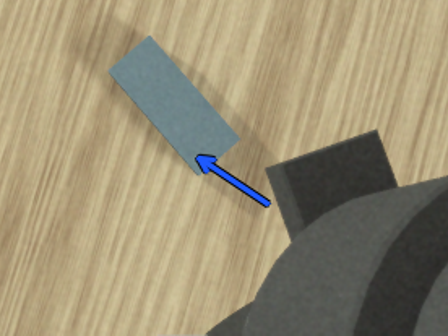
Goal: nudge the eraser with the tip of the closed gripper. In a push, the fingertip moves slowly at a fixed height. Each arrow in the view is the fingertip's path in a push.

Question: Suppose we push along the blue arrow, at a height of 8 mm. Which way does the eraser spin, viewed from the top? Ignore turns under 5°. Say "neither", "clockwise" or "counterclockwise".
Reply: clockwise
